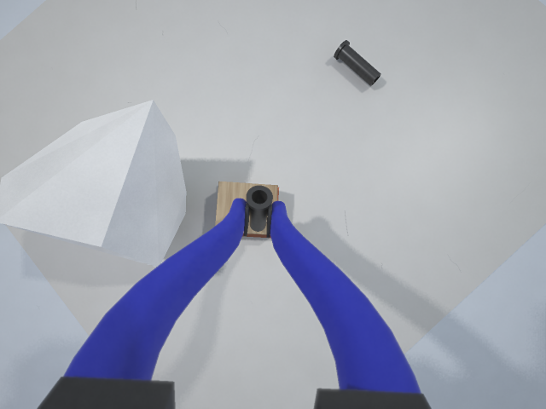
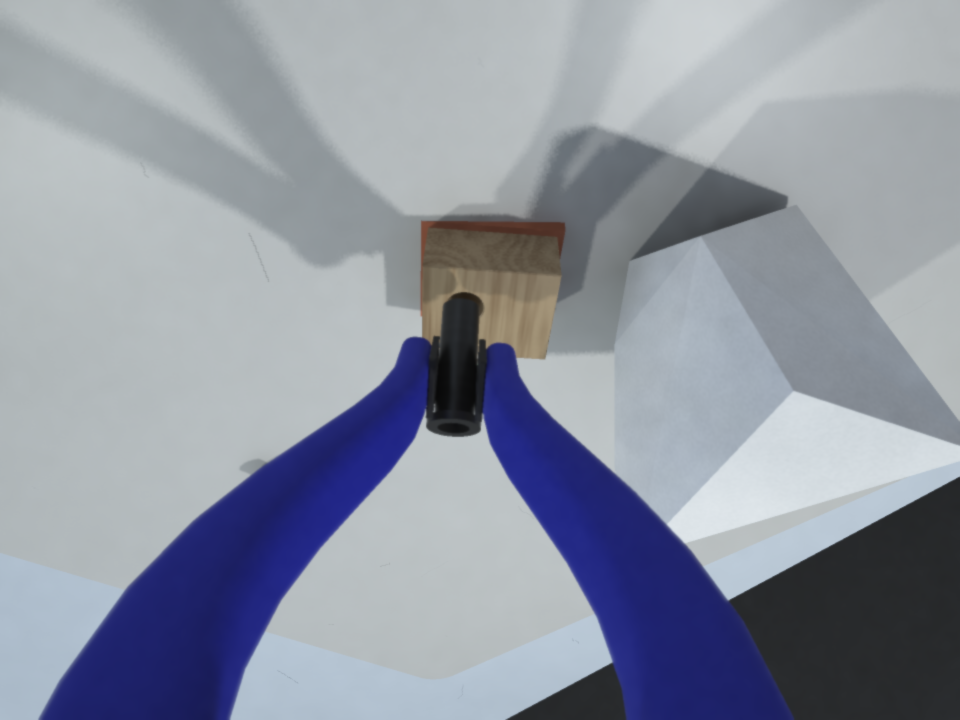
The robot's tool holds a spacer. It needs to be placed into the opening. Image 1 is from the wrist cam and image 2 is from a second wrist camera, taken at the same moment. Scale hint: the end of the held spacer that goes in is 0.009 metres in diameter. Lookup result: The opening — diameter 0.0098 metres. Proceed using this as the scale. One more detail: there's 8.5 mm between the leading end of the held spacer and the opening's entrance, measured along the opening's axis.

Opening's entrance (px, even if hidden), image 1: (257, 212)
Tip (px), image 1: (257, 223)
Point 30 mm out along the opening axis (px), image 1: (257, 207)
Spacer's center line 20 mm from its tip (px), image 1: (258, 207)
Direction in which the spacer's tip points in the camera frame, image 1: [-0.06, 0.45, 0.89]
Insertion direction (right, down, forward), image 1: [-0.04, 0.10, 0.99]
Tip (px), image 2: (461, 308)
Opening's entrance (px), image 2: (464, 307)
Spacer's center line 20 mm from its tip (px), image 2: (456, 384)
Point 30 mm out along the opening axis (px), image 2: (458, 393)
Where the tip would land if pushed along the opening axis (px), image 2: (462, 286)
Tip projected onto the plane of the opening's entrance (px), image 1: (257, 224)
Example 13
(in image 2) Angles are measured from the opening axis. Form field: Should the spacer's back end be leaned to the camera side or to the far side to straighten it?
The back end should be leaned 21.1° to the camera side.
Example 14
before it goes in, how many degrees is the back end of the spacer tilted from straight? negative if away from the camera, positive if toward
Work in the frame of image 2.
-21.1°
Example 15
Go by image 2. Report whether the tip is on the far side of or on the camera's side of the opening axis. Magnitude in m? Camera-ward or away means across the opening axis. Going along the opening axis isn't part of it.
0.0068 m to the camera's side
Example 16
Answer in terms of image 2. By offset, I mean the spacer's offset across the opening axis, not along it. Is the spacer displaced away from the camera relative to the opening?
No
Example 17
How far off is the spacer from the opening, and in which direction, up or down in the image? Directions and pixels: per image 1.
6.8 mm down
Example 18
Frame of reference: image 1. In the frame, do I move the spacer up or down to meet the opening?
up
